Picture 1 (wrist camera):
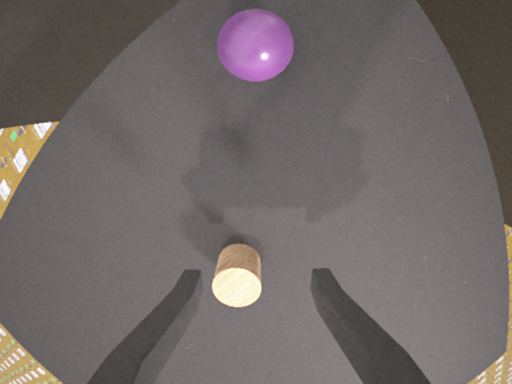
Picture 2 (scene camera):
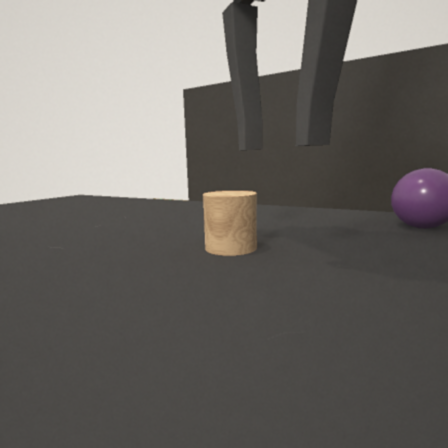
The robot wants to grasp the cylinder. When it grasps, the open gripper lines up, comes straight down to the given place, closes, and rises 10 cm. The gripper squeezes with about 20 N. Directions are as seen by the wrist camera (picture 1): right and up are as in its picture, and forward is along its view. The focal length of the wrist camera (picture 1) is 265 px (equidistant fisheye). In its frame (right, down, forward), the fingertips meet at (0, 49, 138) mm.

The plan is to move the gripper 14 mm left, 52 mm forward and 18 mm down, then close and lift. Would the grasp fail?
No.

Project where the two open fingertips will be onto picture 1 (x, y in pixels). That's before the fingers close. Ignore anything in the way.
(198, 279) and (277, 280)

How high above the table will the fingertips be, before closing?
18 mm

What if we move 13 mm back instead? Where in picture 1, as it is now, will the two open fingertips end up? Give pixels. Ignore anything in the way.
(197, 288) and (316, 287)

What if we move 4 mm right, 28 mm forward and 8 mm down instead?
(217, 278) and (308, 277)

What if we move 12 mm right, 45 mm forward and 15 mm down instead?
(231, 280) and (313, 278)
